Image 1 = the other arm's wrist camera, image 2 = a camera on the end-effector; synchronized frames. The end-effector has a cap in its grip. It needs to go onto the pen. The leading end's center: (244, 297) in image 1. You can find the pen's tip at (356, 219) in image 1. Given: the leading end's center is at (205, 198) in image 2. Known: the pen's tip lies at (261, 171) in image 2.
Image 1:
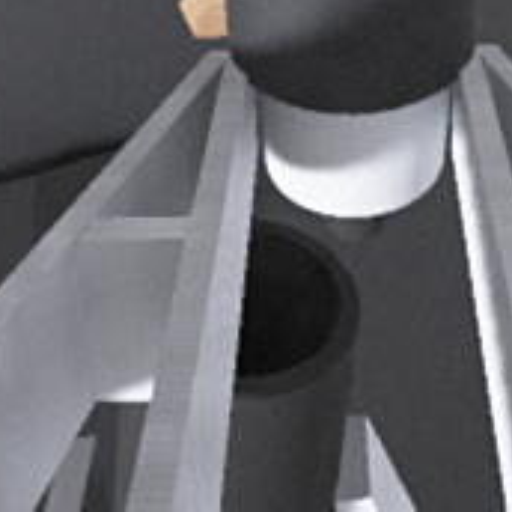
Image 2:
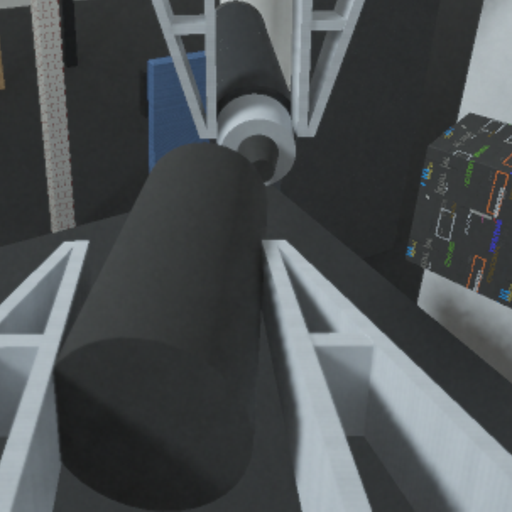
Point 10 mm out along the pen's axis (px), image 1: (358, 310)
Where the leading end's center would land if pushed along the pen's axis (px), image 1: (238, 219)

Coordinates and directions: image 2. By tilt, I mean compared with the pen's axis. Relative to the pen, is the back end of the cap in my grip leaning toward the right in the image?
No

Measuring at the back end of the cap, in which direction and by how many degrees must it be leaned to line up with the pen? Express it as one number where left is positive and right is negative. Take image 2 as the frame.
-7°
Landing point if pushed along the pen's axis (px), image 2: (205, 173)
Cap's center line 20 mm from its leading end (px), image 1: (227, 472)
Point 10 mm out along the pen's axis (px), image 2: (266, 201)
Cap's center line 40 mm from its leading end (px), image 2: (157, 375)

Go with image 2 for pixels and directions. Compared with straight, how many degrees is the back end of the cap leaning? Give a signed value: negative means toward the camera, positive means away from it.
-5°

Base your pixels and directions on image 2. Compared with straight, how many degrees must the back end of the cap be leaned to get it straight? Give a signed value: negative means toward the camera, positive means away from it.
+5°
